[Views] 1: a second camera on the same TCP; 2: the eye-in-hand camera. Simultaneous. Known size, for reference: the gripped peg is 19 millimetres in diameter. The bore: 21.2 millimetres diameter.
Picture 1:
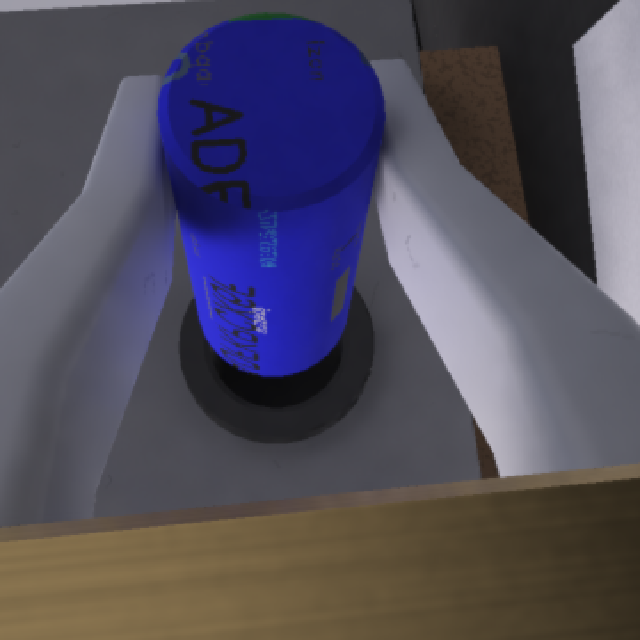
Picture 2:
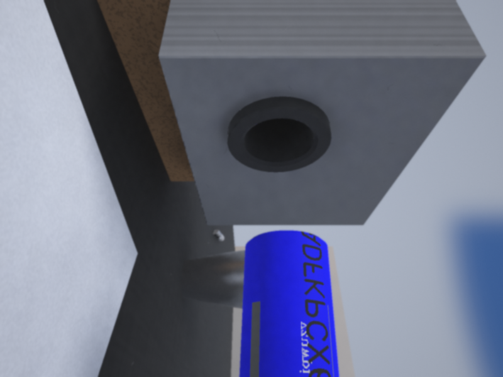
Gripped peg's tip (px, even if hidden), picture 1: (273,305)
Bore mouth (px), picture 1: (277,340)
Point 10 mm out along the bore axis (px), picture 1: (274,321)
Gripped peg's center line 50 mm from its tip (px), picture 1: (272,108)
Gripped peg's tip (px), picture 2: (285,244)
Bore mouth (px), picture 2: (278,144)
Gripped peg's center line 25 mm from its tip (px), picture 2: (288,366)
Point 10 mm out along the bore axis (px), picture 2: (280,172)
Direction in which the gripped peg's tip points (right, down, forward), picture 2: [0.03, -0.86, 0.51]
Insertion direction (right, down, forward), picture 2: [0.00, -0.86, 0.50]
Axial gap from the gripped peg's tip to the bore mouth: 34 mm
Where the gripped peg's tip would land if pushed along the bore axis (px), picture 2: (279,131)
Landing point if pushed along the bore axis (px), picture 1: (281,376)
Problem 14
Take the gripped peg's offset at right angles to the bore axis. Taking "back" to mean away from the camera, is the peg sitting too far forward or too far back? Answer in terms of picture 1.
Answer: too far forward
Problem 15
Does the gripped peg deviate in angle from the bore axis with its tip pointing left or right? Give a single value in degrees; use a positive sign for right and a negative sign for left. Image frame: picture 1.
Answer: -2
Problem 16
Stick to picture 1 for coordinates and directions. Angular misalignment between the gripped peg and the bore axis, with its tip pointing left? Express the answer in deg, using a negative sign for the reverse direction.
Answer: 2
